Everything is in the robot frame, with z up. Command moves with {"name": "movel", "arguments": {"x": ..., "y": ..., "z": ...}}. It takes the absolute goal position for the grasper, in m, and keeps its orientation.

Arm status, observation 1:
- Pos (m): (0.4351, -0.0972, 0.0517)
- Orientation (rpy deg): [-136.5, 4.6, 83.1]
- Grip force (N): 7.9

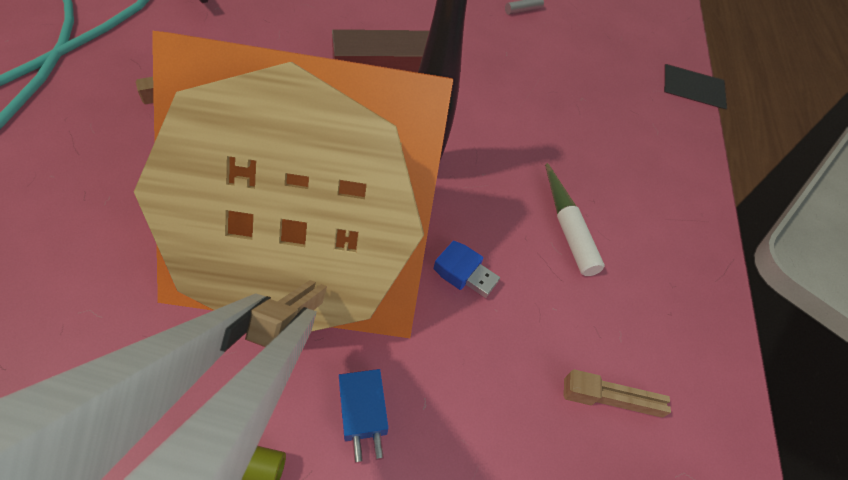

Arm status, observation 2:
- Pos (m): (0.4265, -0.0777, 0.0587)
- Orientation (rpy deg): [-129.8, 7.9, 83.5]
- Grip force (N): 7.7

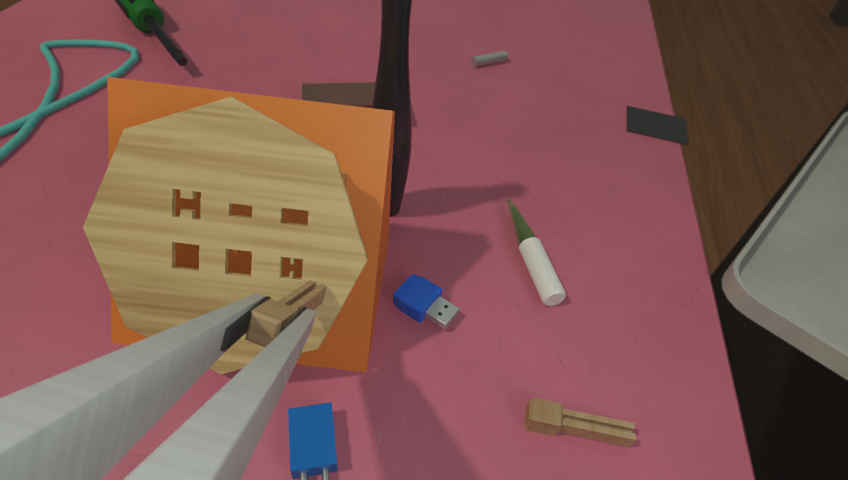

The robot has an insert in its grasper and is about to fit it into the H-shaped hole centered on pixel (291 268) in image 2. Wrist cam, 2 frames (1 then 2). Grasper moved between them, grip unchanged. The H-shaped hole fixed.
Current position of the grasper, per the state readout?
(0.4265, -0.0777, 0.0587)
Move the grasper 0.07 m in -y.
{"name": "movel", "arguments": {"x": 0.4265, "y": -0.1477, "z": 0.0587}}
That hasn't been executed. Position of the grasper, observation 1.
(0.4351, -0.0972, 0.0517)
